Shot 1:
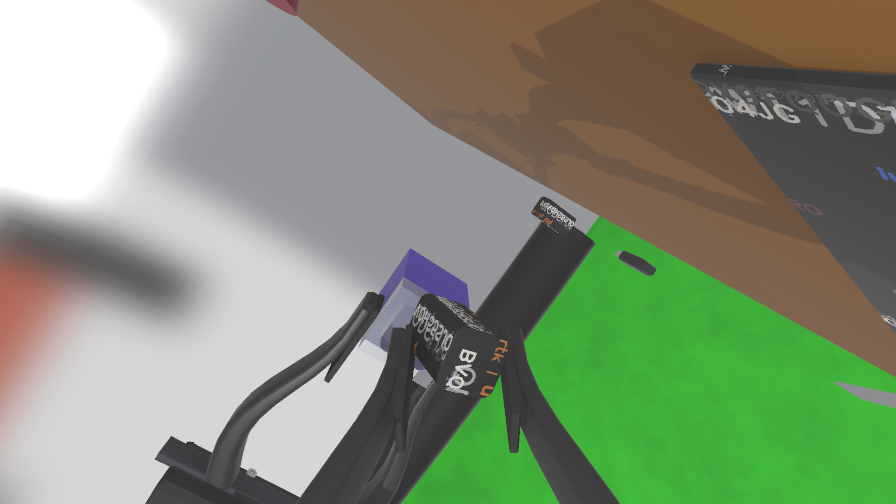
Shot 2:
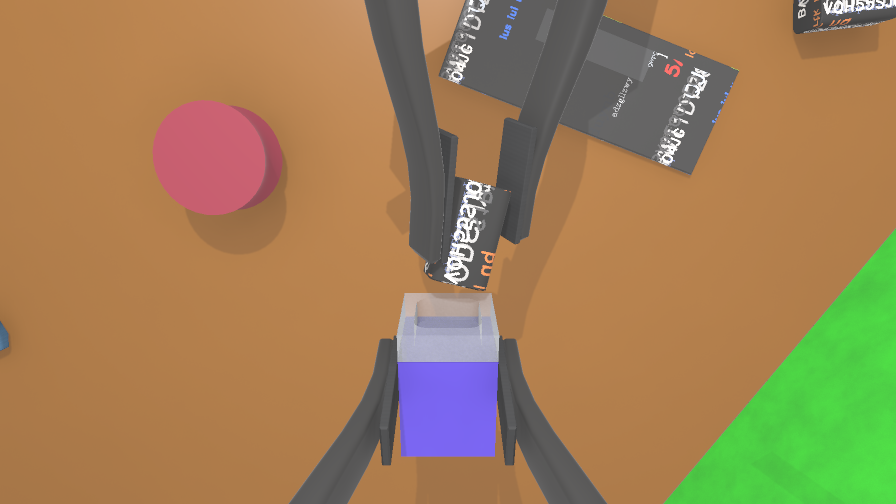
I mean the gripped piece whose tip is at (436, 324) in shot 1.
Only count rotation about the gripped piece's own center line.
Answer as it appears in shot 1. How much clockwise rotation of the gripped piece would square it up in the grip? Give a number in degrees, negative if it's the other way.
-25.0
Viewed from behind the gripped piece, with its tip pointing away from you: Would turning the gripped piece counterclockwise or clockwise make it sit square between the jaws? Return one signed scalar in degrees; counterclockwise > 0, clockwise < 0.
25.0
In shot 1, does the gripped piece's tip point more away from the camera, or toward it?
Away
